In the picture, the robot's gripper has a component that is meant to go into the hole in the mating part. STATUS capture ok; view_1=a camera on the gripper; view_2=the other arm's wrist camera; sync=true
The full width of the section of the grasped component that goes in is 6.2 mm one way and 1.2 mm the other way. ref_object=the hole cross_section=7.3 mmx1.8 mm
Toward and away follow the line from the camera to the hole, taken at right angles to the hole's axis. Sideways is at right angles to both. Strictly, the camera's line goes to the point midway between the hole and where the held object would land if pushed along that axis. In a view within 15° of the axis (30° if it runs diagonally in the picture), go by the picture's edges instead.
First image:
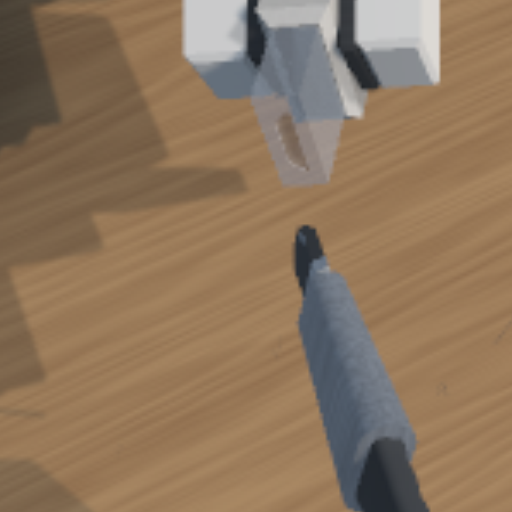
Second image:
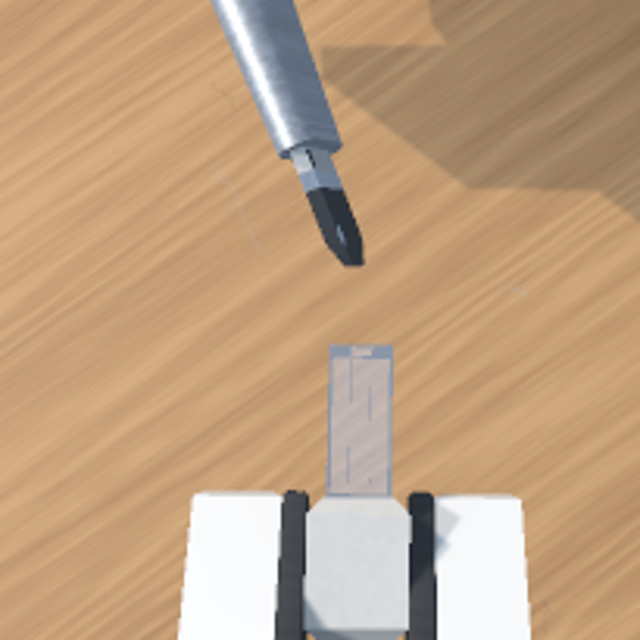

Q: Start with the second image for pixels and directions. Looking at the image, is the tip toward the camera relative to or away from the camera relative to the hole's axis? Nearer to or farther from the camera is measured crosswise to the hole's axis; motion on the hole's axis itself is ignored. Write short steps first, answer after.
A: The second image: tip at (355, 265), hole at (361, 351)
The first image: tip at (298, 237), hole at (290, 143)
Let g be the gap along the axis, d the offset away from the second image's camera, and s the offset to the right in the second image
s ≈ -0.6 mm
In the second image it looks 7.9 mm out along the axis: 0.99 g - 0.11 d = 7.9
In the first image it looks 8.9 mm out along the axis: 0.63 g + 0.67 d + 0.38 s = 8.9
Solving: g = 8.6 mm, d = 5.5 mm
=> away

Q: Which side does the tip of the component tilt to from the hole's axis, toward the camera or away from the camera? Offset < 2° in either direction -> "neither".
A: neither

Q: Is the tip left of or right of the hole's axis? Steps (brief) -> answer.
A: Tip at (355, 265), hole at (361, 351)
Gap along the axis ≈ 8.6 mm
Pushed straight in, it lands at (354, 358)
Its miss has a component of 6.8 px left
Scale that way ≈ 11.25 px/mm
Offset = 6.8 / 11.25 = 0.6 mm
=> left

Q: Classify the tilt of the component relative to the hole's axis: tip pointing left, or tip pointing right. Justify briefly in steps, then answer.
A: Tip at (355, 265)
20 mm back along its center line: (277, 65)
If it were straight, that would be at (359, 53)
The difference has a component of 81.4 px left
At about 10.81 px/mm, that's 81.4 / 10.81 = 7.5 mm
Its rear end leans asin(7.5 / 20) = 22° that way, so its tip points right
=> right

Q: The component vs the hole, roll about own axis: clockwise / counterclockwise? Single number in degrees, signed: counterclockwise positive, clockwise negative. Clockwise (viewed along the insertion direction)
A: -28
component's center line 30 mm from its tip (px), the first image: (365, 429)
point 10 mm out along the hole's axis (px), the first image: (274, 204)
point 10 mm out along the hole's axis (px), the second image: (363, 237)
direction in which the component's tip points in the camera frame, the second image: [0.36, 0.93, -0.03]
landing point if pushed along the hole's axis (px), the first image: (311, 185)
